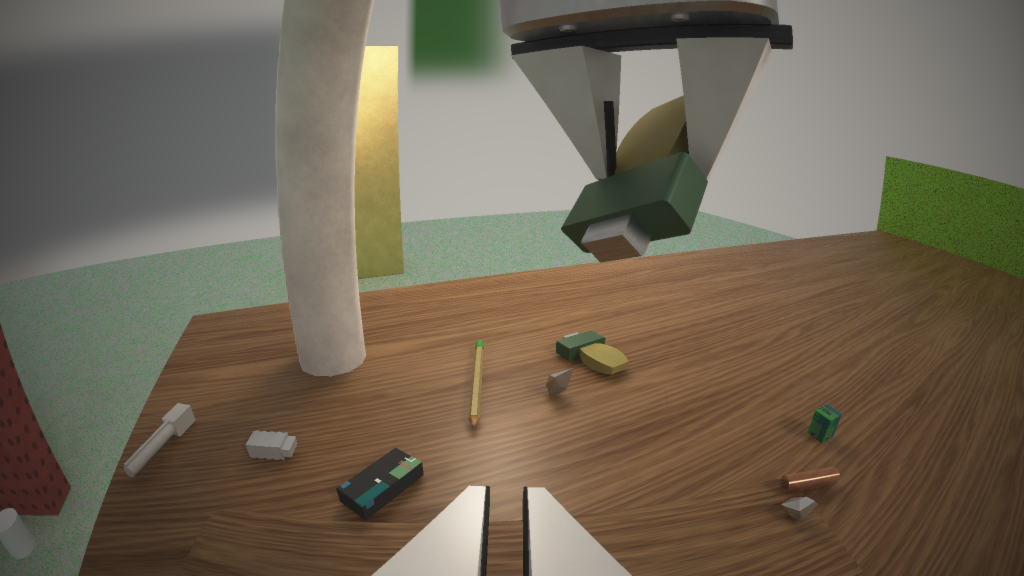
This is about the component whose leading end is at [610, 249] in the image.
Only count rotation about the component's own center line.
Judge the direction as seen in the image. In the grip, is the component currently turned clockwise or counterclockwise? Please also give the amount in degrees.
counterclockwise, 27.0 degrees
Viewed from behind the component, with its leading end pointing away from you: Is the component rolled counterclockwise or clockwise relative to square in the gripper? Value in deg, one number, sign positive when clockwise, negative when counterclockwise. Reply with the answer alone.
27.0
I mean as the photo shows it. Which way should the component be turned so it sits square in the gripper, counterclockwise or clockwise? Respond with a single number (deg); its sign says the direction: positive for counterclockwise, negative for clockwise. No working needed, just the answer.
-27.0
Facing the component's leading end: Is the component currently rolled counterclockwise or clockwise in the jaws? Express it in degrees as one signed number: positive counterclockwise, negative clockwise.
27.0
